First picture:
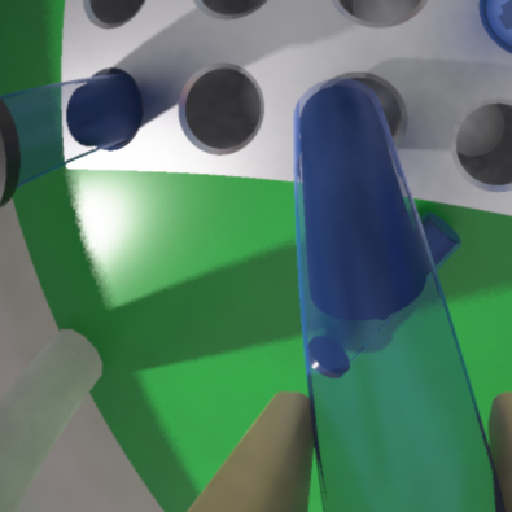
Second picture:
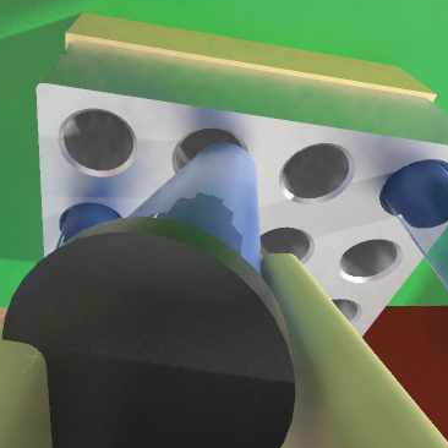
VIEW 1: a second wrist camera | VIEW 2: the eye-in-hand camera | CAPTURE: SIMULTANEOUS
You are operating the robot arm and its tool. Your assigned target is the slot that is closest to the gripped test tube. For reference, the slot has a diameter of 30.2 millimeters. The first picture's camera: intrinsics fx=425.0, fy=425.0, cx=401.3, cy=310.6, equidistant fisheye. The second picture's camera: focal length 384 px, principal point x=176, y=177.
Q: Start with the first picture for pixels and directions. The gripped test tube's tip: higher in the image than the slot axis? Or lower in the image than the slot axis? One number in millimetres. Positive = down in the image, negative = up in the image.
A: -3
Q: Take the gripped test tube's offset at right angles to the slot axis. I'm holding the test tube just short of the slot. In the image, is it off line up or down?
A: up
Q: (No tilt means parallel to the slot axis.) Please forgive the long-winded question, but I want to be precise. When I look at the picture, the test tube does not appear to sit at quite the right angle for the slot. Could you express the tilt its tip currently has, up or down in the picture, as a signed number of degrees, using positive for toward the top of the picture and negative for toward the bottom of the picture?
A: +24.0°
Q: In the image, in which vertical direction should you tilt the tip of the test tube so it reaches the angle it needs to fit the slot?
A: Down
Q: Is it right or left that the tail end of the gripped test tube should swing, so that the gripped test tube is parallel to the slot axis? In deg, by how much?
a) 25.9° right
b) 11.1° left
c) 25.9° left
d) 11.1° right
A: b
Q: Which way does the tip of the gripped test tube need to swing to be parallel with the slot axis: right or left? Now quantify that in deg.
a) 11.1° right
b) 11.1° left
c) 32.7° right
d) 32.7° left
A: a
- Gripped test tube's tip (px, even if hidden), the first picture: x=337, y=116
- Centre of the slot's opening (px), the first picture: x=356, y=120
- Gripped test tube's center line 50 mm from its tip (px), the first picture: x=356, y=220
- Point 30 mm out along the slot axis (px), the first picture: x=346, y=133
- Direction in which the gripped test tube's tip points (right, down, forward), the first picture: [-0.19, -0.82, 0.54]
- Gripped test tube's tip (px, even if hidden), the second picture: x=223, y=175
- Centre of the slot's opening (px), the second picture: x=210, y=160
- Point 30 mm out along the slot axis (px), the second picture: x=215, y=203
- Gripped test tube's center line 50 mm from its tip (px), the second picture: x=211, y=204
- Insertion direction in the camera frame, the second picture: [0.00, -0.58, 0.82]
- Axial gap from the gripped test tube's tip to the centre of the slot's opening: 8 mm
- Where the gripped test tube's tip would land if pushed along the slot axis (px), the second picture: x=221, y=165
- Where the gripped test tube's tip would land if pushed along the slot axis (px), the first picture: x=341, y=113
